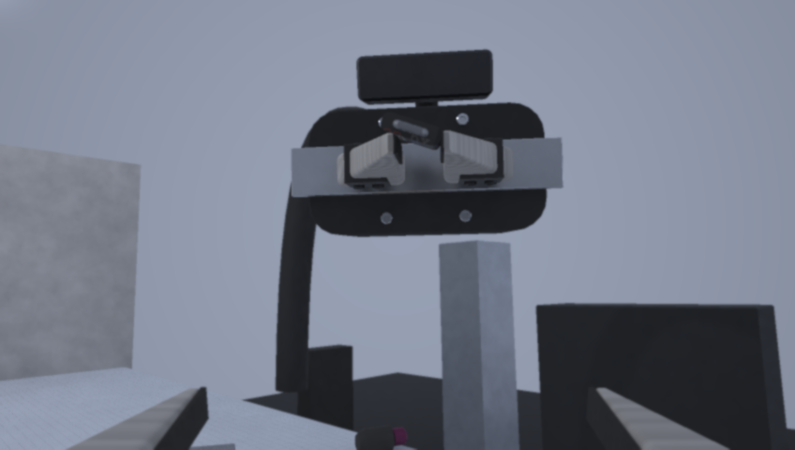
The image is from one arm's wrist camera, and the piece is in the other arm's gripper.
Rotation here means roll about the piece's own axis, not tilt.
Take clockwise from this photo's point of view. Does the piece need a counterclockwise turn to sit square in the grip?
Yes
